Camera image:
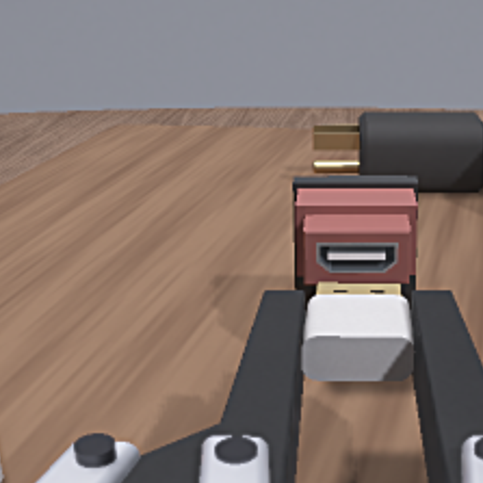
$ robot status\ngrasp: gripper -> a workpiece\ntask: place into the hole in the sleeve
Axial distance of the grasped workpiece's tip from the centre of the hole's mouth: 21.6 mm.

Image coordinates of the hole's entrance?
(357, 258)
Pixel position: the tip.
(358, 295)
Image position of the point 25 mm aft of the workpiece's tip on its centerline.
(357, 354)
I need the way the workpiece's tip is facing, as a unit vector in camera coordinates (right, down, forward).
[0.02, -0.32, 0.95]
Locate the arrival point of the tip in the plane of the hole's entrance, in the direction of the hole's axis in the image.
(357, 251)
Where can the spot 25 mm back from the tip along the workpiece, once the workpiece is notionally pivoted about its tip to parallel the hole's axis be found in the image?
(361, 362)
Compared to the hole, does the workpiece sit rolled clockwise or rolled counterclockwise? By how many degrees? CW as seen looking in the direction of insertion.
0 degrees
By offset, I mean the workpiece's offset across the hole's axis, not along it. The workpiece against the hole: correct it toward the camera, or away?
away
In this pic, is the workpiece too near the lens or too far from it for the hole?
Too near
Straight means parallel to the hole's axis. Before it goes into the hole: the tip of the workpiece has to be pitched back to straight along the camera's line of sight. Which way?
Toward the lens
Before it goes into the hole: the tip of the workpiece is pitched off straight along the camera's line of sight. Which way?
Away from the lens
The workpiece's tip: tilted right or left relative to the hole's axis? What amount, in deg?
right, 1 degree
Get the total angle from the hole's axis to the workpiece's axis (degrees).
3 degrees
